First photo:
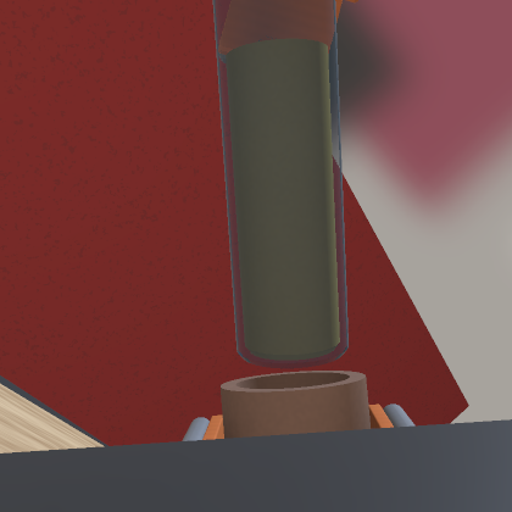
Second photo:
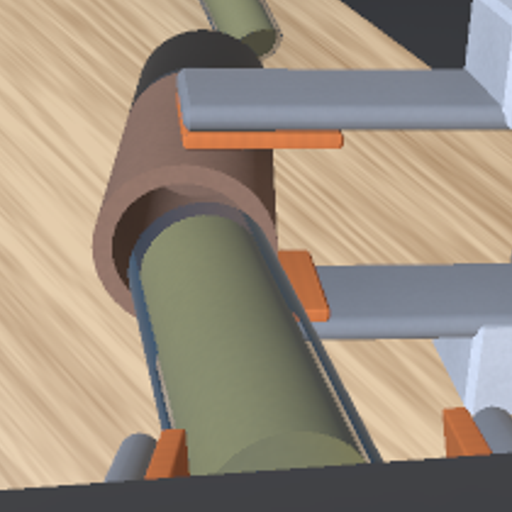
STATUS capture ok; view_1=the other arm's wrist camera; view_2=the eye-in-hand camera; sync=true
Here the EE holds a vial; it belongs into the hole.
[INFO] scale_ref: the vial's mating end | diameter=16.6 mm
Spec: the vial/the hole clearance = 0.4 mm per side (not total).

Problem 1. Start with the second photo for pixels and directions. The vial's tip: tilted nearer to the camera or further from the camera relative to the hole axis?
further
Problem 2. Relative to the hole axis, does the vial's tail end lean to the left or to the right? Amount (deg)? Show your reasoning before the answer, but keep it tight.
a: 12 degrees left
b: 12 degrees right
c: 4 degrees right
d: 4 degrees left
Tip at [199, 265]
30 mm back along its center line: [254, 415]
If it were straight, that would be at [185, 425]
The difference has a component of 67.9 px to the right
At about 11.25 px/mm, that's 67.9 / 11.25 = 6.0 mm
Its tail end leans asin(6.0 / 30) = 12° that way, so its tip points to the left
=> b
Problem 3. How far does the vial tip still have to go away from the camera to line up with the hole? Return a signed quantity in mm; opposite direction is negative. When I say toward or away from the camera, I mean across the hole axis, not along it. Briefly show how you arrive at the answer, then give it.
The second photo: tip at [199, 265], hole at [184, 250]
The first photo: tip at [292, 353], hole at [292, 380]
Let g be the gap along the axis, d the offset away from the second photo's camera, and s the offset to the right in the second photo
s ≈ 1.9 mm
In the second photo it looks 1.5 mm out along the axis: 0.46 g + 0.89 d - 0.01 s = 1.5
In the first photo it looks 4.0 mm out along the axis: 0.99 g + 0.01 d - 0.12 s = 4.0
Solving: g = 4.3 mm, d = -0.5 mm
=> +0.5
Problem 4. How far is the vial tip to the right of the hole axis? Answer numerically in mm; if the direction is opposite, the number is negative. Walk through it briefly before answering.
Tip at [199, 265], hole at [184, 250]
Gap along the axis ≈ 4.2 mm
Pushed straight in, it lands at [201, 248]
Its miss has a component of 16.1 px to the right
Scale that way ≈ 8.47 px/mm
Offset = 16.1 / 8.47 = 1.9 mm
=> +1.9
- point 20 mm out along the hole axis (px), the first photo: [281, 250]
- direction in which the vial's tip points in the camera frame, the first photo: [0.06, 0.99, 0.14]
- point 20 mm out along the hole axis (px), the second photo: [173, 342]
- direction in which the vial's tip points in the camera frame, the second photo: [-0.18, -0.32, 0.93]
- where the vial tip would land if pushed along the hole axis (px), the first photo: [295, 381]
